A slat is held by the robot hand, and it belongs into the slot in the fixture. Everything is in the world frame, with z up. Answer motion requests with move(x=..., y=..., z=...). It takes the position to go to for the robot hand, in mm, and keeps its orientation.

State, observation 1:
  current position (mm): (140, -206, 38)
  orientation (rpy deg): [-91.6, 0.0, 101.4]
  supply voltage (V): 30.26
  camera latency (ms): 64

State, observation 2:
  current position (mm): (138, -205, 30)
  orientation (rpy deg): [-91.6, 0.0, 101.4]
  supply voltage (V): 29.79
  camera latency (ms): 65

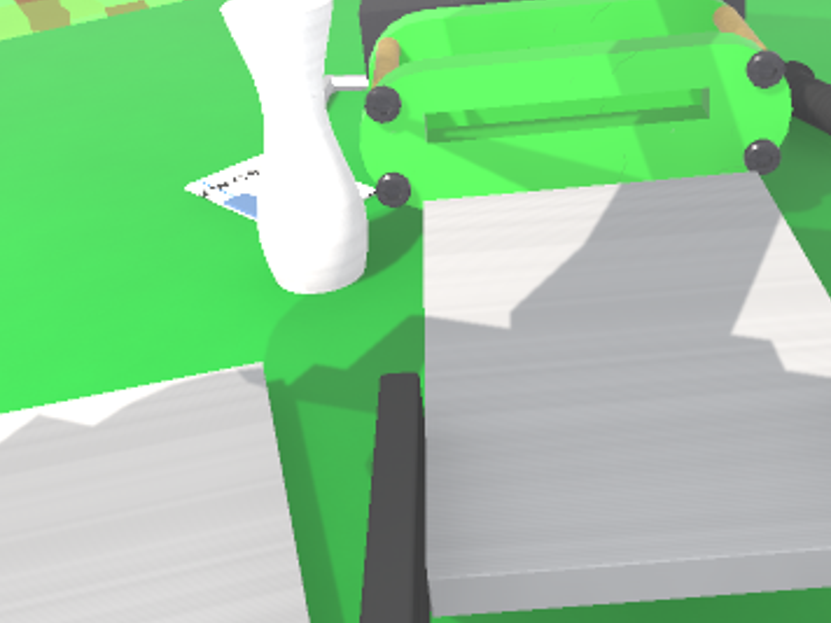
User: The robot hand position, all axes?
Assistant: (138, -205, 30)
